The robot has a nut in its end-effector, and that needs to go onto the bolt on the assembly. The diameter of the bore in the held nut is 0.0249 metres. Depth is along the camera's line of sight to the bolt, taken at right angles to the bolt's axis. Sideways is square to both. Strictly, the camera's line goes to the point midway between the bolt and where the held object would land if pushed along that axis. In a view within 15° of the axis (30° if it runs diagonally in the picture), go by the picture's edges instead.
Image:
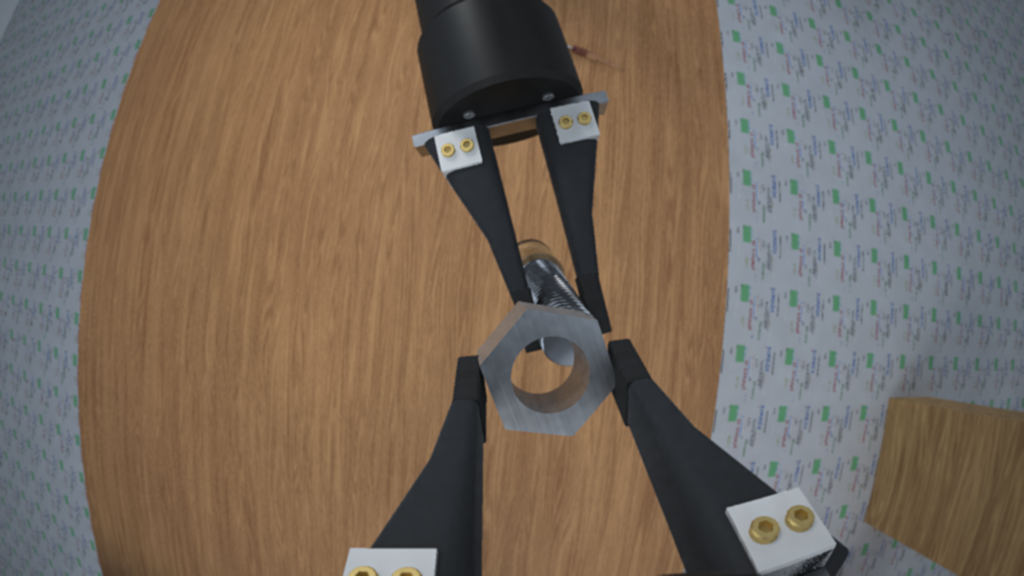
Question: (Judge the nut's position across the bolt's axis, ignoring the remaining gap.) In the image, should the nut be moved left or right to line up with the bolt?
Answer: Right
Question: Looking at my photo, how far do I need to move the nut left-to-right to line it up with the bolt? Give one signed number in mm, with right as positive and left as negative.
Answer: +13.5 mm
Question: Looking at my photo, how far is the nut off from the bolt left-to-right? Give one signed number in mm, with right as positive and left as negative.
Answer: -13.5 mm
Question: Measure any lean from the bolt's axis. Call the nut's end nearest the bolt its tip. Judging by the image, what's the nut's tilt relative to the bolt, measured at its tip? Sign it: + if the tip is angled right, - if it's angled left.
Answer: -6°
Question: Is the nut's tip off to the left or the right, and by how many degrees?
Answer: The left, 6°
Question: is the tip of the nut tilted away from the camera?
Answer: yes
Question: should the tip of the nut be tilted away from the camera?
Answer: no
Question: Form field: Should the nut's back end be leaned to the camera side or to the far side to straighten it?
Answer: The back end should be leaned 10° to the far side.
